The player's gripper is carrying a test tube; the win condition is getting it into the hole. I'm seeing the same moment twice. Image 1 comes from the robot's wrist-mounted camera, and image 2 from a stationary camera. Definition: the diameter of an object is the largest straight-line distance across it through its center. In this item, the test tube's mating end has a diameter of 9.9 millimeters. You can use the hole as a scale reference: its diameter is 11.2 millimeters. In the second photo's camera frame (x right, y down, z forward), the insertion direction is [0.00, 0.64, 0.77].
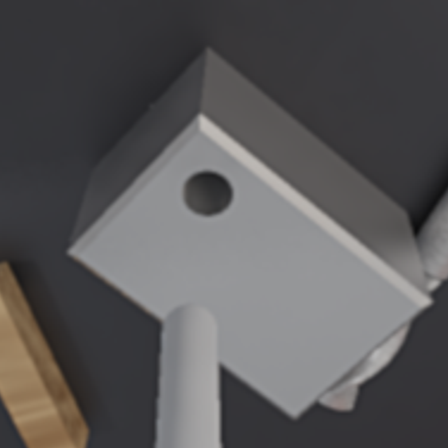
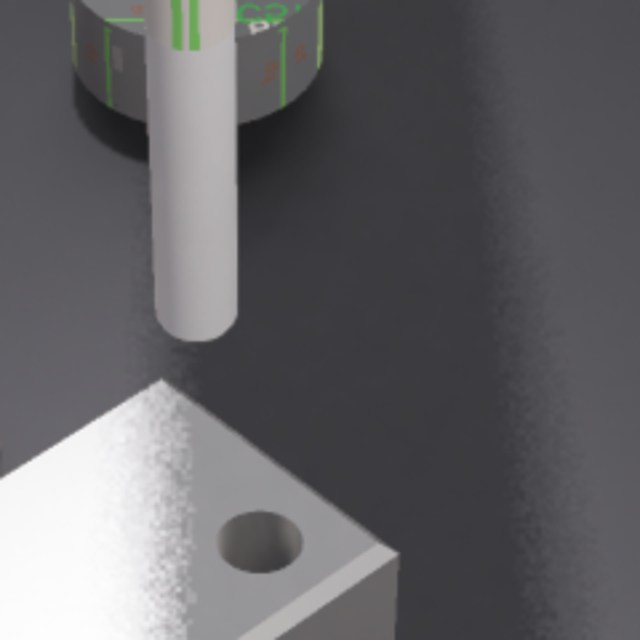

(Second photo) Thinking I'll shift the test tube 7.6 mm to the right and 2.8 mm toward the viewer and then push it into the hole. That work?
No. Tilt the test tube's rear end 3° away from the viewer, pivoting on its tip. Then make that move, and push it straight in.

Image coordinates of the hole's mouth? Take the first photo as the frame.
(207, 193)

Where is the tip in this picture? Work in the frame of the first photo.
(189, 324)

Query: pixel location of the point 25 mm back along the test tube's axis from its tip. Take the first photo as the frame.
(188, 415)

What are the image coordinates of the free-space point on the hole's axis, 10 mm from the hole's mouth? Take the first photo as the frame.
(205, 216)

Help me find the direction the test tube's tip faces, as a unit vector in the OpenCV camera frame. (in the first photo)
[-0.02, -0.39, 0.92]

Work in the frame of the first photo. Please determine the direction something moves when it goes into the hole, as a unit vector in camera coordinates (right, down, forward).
[0.03, -0.40, 0.92]

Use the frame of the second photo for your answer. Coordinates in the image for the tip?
(196, 315)

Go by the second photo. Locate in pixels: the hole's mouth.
(259, 542)

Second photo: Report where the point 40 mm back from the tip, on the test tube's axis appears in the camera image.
(190, 52)

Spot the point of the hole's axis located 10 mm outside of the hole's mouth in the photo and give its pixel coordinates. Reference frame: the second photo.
(259, 486)

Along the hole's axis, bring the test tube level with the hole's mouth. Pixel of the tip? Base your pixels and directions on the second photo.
(200, 526)

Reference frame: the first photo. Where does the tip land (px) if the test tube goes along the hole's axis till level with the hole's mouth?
(198, 225)
